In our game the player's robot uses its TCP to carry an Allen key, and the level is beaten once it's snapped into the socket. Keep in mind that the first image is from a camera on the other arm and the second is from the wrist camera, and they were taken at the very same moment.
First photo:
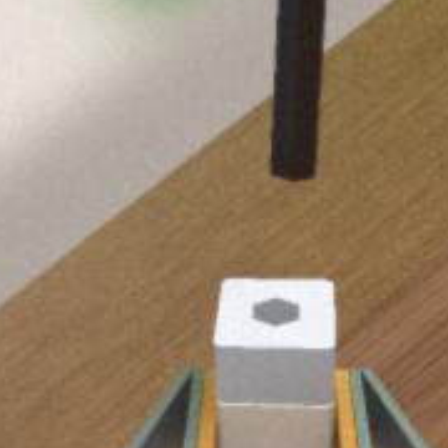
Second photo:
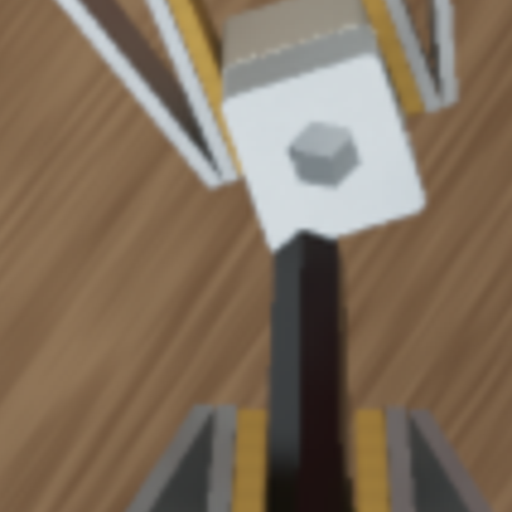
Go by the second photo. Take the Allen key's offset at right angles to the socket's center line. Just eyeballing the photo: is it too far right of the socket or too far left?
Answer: It's too far left.
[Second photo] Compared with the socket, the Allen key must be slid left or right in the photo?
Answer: Right
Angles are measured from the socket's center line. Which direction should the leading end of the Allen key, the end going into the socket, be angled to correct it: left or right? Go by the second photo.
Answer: left
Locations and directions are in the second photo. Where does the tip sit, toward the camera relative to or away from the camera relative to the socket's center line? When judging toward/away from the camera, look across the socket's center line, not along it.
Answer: away
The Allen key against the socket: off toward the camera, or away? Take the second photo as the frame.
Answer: away
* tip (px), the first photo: (293, 173)
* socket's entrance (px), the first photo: (276, 311)
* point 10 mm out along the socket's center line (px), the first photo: (275, 248)
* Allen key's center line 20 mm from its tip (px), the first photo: (300, 27)
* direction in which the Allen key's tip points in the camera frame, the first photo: [-0.03, 0.94, 0.35]
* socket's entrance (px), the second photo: (323, 155)
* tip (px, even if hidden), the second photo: (309, 259)
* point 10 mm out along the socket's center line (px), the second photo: (328, 196)
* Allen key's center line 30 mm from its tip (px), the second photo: (308, 445)
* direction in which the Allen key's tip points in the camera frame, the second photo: [0.06, -0.29, 0.96]
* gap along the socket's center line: 21.1 mm
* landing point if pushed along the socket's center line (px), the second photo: (301, 166)
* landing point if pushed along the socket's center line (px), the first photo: (293, 310)
